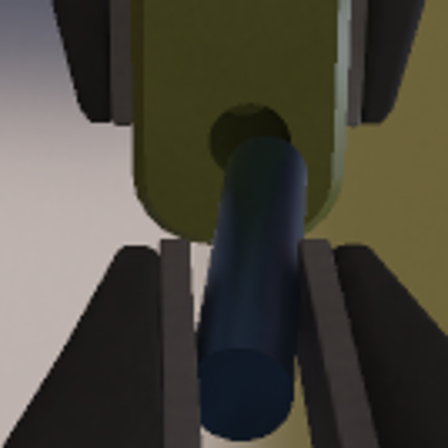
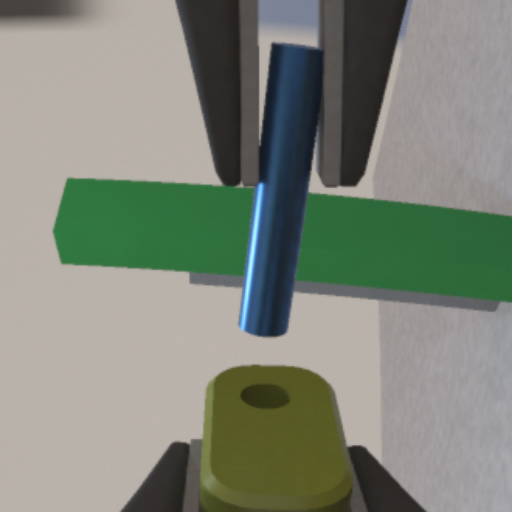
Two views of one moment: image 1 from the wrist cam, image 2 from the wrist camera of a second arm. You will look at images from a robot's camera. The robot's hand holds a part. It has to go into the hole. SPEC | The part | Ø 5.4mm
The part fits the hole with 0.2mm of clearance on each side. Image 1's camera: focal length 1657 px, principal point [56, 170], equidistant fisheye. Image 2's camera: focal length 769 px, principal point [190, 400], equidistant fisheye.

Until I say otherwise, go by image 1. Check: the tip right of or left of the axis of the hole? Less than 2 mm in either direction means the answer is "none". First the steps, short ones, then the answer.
Tip at [266, 174], hole at [249, 141]
Gap along the axis ≈ 9.4 mm
Pushed straight in, it lands at [260, 124]
Its miss has a component of 12.7 px right
Scale that way ≈ 13.95 px/mm
Offset = 12.7 / 13.95 = 0.9 mm
Final answer: none
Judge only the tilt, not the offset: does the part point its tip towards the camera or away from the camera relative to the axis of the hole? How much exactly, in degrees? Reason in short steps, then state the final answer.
If it were straight, the part would be seen about 22° from end-on
It's seen about 22° from end-on
Its rear end leans 22 - 22 = 0°
Final answer: 0°
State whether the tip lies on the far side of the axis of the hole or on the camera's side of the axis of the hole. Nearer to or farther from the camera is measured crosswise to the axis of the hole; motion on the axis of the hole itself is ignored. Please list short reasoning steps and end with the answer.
Image 1: tip at [266, 174], hole at [249, 141]
Image 2: tip at [263, 326], hole at [265, 395]
Let g be the gap along the axis, d the offset away from image 1's camera, and s the offset to the right in image 1
s ≈ 0.9 mm
In image 1 it looks 2.2 mm out along the axis: 0.36 g + 0.93 d - 0.01 s = 2.2
In image 2 it looks 7.5 mm out along the axis: 0.87 g + 0.49 d - 0.09 s = 7.5
Solving: g = 9.4 mm, d = -1.3 mm
Final answer: Camera's side
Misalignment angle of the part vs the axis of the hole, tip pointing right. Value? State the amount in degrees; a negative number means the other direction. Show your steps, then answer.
Tip at [266, 174]
20 mm back along its center line: [250, 307]
If it were straight, that would be at [281, 309]
The difference has a component of 30.9 px left
At about 18.12 px/mm, that's 30.9 / 18.12 = 1.7 mm
Its rear end leans asin(1.7 / 20) = 5° that way, so its tip points right
Final answer: 5
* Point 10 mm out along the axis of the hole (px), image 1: [254, 195]
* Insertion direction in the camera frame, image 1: [0.07, -0.37, 0.92]
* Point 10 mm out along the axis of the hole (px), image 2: [269, 316]
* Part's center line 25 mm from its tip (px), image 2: [293, 95]
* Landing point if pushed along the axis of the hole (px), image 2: [259, 401]
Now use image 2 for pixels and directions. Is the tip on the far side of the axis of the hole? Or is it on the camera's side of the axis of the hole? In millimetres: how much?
Camera's side, 1.3 mm
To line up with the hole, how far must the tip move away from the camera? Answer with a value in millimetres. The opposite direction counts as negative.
1.3
